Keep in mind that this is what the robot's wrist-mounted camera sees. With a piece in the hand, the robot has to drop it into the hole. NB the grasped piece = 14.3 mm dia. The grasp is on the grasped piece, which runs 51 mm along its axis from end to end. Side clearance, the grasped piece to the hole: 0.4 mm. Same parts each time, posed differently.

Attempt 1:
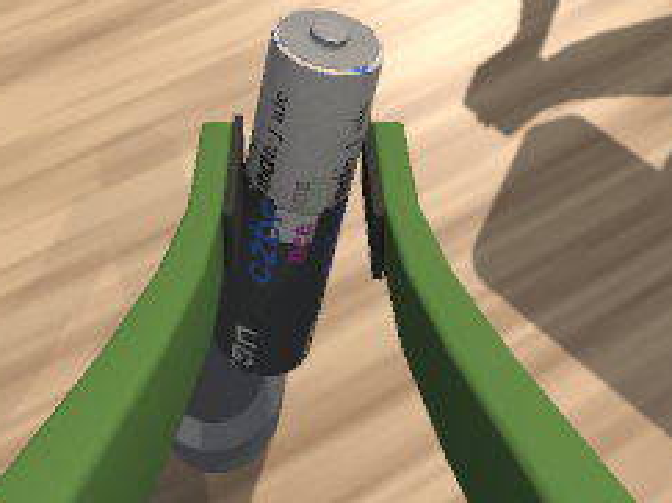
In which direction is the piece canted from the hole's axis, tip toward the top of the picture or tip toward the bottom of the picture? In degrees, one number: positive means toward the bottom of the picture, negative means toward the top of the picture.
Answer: 29
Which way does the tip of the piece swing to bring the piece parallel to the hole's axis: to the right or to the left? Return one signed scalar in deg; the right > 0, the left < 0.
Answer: 9
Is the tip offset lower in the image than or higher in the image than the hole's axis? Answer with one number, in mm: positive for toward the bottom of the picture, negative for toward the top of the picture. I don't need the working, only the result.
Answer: -2.5
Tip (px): [262, 332]

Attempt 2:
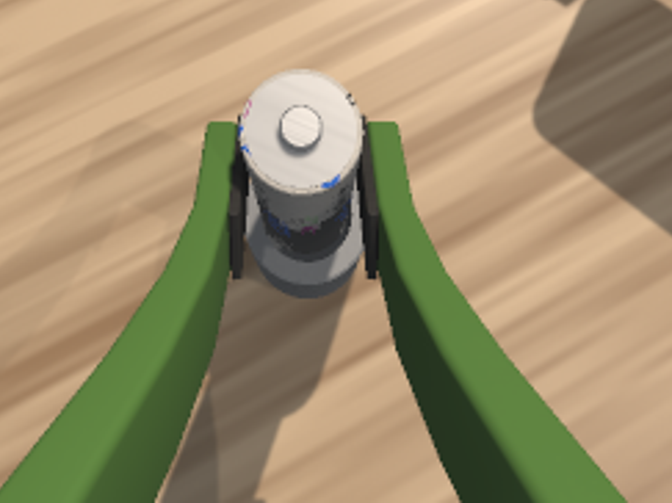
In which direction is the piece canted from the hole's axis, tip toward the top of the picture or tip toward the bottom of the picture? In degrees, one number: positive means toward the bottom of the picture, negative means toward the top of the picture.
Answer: 1
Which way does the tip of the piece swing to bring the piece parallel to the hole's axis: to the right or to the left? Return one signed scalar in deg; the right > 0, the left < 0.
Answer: 0
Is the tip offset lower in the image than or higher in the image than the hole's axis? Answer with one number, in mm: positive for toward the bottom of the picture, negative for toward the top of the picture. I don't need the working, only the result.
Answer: -0.2
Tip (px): [304, 206]

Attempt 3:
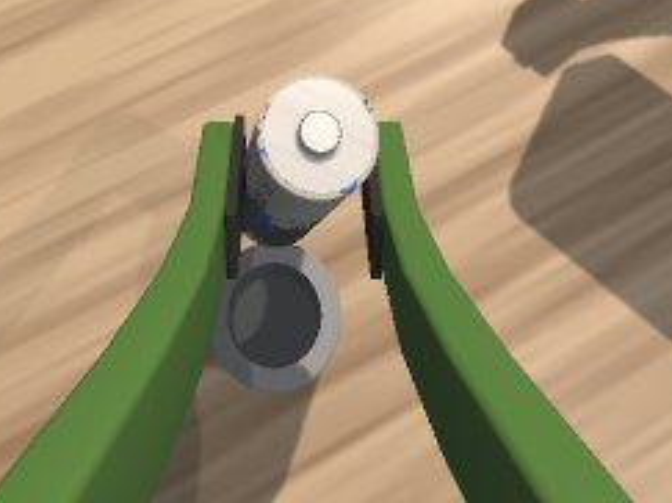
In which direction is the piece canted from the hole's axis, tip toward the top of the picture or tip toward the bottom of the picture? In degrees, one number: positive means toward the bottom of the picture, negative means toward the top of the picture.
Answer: -1
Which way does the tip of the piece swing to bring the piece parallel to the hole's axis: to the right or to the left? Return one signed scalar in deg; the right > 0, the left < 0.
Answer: 6
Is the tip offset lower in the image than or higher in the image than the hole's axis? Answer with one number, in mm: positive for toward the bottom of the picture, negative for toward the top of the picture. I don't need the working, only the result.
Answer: -16.1
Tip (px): [275, 200]

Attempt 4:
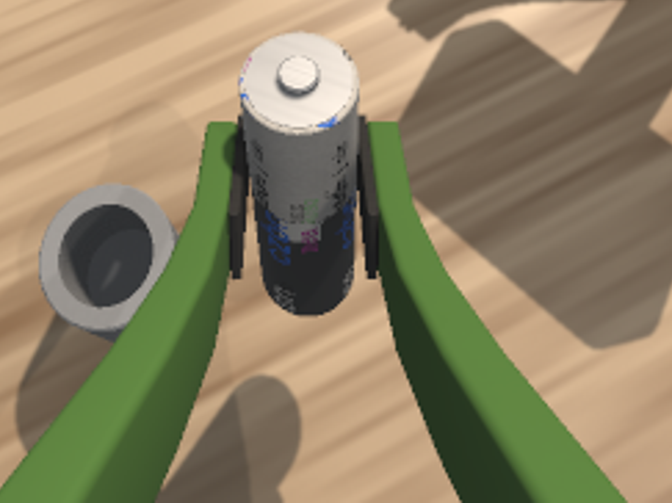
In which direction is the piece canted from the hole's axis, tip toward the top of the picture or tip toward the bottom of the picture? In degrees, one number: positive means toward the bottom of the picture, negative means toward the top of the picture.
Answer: 17
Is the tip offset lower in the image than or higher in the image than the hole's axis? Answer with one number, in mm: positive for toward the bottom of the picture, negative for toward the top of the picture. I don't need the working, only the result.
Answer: 2.6
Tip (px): [307, 269]

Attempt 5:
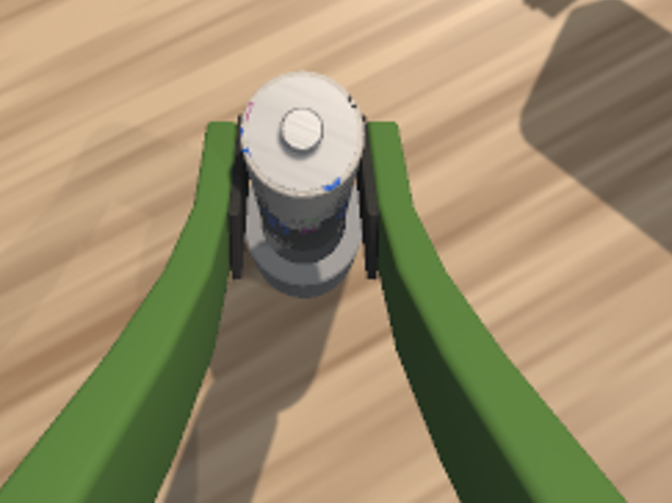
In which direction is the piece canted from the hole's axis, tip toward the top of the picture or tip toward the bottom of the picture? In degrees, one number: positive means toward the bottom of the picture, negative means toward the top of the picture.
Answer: 0
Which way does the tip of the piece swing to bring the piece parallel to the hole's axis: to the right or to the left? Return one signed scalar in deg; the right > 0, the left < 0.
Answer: 0
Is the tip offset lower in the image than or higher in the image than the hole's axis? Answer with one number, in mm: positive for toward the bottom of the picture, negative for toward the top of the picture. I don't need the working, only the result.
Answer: 0.0
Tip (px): [303, 203]

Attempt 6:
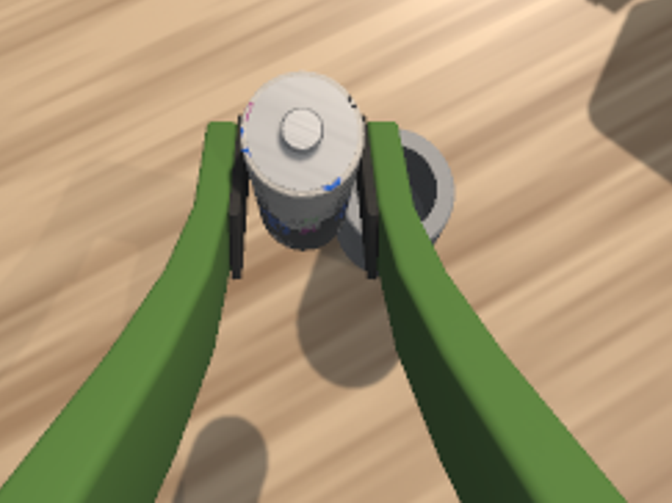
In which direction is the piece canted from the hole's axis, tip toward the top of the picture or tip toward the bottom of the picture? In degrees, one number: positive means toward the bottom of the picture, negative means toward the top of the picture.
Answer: -4
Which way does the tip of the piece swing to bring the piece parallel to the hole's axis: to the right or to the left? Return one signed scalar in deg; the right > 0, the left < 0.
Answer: 0
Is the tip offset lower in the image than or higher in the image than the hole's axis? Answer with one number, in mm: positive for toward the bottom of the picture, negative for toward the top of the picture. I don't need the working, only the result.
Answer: 7.5
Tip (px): [303, 203]

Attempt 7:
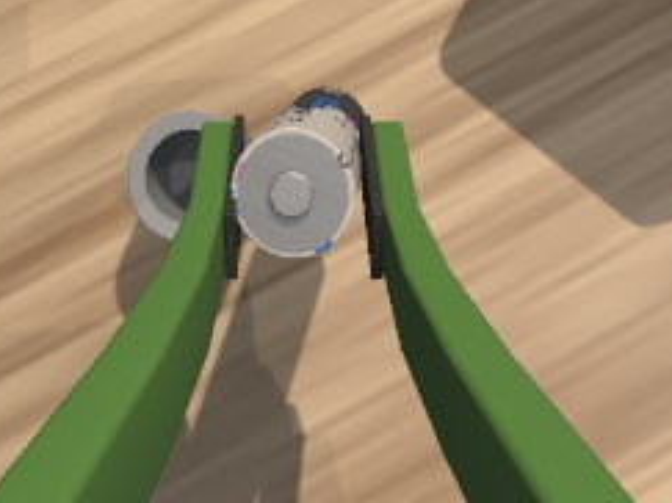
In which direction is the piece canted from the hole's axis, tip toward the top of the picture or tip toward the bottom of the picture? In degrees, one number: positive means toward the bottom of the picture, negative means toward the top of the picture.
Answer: -11
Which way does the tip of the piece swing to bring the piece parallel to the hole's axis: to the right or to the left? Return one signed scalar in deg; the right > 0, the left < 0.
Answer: -3
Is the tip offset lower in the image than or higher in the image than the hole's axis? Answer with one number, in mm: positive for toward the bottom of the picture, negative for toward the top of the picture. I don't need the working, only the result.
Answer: -6.9
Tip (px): [326, 130]

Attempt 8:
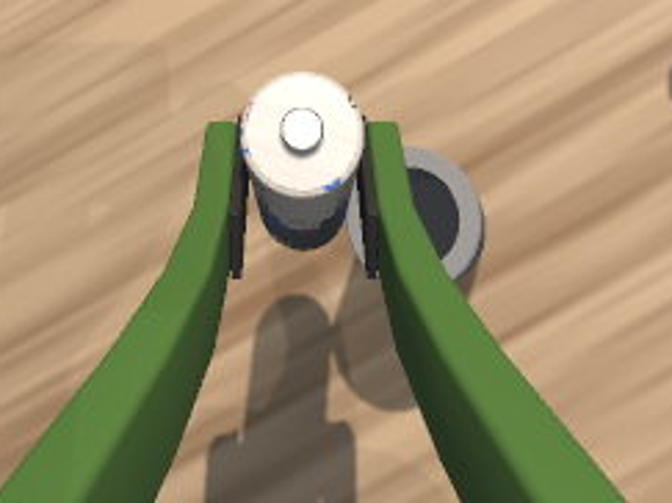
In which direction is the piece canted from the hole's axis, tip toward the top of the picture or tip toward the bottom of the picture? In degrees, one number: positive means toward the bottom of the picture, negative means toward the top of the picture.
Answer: 6
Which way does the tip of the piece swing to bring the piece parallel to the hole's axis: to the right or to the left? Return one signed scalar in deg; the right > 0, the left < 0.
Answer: 12
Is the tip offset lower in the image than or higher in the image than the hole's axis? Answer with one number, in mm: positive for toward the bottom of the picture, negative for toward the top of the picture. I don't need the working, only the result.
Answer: -2.1
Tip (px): [303, 203]
